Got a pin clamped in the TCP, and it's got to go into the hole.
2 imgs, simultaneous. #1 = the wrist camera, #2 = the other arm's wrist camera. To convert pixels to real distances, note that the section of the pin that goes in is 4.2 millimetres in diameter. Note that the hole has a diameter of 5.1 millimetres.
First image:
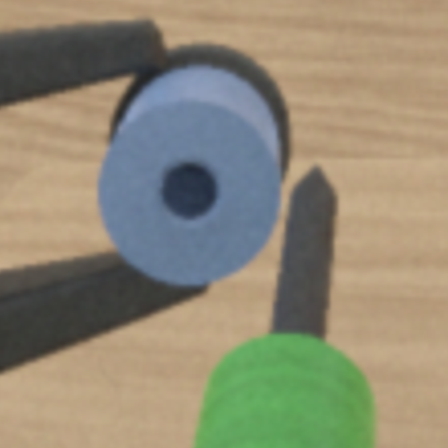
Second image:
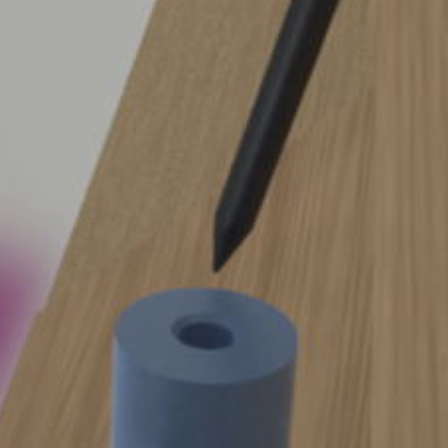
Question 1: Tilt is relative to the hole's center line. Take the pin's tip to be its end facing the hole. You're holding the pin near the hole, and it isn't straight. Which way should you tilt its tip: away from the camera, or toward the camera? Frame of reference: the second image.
toward

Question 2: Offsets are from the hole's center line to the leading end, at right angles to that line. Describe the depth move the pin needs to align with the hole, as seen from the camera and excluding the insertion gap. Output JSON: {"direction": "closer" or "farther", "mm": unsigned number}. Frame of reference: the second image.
{"direction": "closer", "mm": 11.8}

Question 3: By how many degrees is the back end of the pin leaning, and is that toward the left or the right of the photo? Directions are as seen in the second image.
14°, toward the right.

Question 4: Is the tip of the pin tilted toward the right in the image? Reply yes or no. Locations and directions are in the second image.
no
